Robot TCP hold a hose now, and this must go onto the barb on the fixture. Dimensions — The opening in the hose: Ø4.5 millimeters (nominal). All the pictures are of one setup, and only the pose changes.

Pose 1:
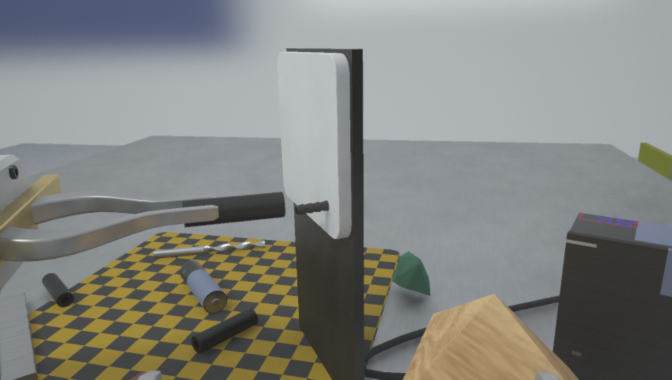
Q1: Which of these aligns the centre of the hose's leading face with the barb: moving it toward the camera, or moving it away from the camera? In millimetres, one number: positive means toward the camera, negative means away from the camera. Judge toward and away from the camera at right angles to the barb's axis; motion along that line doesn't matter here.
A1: +2

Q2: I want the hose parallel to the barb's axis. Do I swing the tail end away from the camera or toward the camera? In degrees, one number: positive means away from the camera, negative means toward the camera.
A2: -7

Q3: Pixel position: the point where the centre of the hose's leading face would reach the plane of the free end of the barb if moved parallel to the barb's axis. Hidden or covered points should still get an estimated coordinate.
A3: (293, 202)

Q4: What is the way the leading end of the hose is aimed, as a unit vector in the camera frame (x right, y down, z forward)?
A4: [0.96, -0.09, 0.25]

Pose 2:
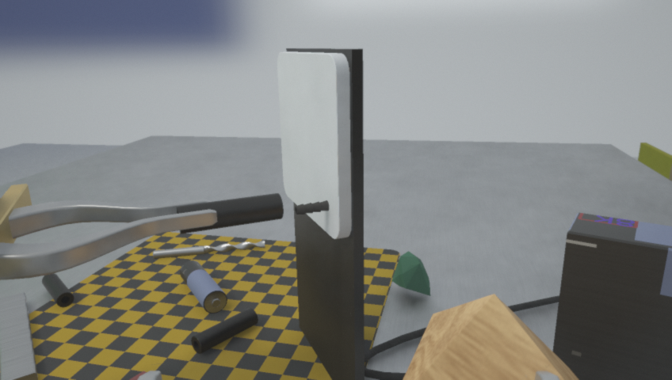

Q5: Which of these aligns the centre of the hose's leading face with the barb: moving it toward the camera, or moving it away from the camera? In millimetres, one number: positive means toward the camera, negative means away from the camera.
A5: -1

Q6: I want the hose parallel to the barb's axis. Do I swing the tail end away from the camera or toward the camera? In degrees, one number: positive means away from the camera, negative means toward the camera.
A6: 0

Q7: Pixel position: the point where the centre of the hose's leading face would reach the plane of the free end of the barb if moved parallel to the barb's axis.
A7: (295, 203)

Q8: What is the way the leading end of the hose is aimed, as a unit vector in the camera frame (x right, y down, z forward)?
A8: [0.93, -0.12, 0.36]

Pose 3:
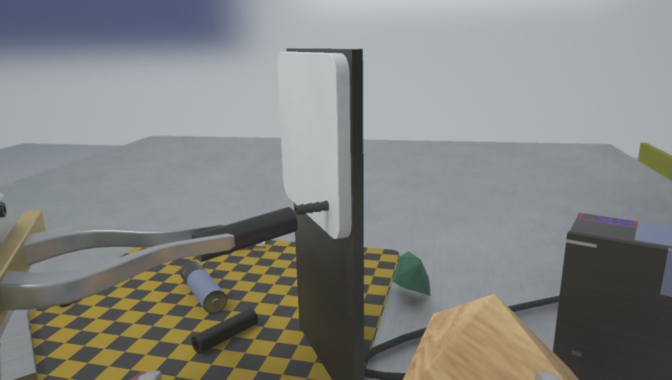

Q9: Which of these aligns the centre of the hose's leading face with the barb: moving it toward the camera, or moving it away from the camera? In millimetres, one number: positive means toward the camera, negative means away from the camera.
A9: -1

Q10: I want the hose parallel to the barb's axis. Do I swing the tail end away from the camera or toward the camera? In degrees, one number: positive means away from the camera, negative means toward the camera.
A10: +7

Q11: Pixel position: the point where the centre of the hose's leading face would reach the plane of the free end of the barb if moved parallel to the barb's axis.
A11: (298, 218)

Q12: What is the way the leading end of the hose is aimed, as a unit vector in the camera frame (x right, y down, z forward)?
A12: [0.85, -0.25, 0.47]

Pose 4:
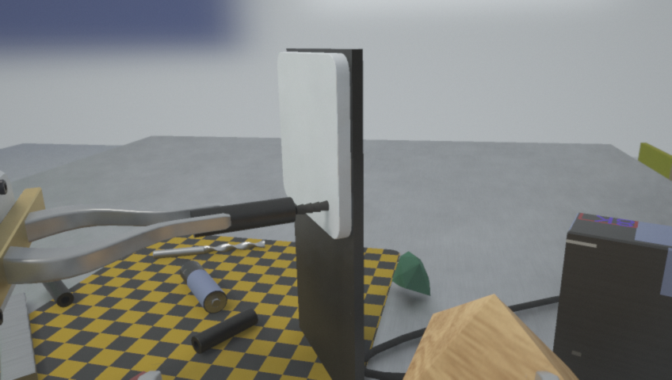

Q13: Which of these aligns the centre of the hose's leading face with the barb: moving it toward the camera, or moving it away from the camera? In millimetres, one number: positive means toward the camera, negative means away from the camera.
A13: -1

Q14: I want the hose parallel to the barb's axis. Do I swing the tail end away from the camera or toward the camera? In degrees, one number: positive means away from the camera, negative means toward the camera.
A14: 0

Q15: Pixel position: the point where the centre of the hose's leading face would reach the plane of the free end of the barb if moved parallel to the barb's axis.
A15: (296, 208)

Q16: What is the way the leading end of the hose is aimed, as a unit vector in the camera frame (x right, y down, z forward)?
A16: [0.92, -0.13, 0.36]
